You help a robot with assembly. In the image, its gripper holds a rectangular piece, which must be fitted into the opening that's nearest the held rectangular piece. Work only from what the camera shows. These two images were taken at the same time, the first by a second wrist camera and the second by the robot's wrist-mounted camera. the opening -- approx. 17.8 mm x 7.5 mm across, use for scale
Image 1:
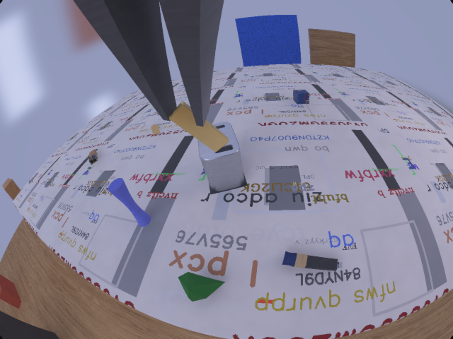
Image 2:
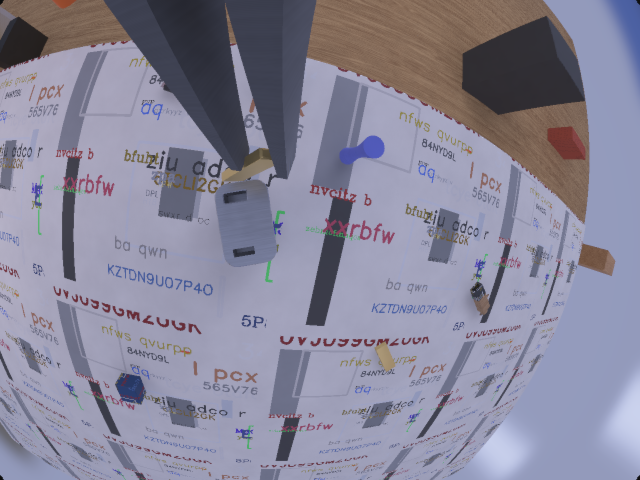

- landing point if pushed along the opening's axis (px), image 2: (234, 180)
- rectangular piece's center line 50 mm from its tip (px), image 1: (179, 112)
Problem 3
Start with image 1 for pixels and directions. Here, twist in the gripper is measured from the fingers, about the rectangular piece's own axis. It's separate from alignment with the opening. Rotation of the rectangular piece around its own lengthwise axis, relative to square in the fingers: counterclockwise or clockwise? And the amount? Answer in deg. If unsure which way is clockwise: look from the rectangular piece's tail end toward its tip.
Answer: counterclockwise, 28 deg
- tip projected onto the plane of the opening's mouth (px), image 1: (224, 156)
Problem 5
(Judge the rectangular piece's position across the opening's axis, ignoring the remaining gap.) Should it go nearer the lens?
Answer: No
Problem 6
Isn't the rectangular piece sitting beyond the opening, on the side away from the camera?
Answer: No
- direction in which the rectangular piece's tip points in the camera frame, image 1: [0.64, 0.44, 0.63]
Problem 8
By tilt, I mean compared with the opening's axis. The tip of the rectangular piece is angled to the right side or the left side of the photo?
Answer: It is angled to the right side.
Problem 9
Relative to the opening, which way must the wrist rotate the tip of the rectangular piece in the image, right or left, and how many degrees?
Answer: Left, 32 degrees
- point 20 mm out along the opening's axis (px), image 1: (219, 132)
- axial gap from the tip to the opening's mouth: 14 mm
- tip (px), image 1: (222, 145)
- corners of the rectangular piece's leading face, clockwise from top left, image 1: (215, 148), (228, 138), (229, 142), (216, 152)
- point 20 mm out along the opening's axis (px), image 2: (231, 194)
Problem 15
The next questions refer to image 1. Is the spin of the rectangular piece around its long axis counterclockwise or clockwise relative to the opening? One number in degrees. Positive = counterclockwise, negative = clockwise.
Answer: -2
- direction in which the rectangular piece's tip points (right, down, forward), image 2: [-0.70, 0.03, 0.72]
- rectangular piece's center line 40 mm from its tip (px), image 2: (260, 161)
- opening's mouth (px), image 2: (235, 196)
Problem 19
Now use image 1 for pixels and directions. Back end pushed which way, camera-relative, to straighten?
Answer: Away from the camera.
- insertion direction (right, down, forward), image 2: [-0.23, -0.10, 0.97]
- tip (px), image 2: (231, 177)
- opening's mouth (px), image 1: (223, 148)
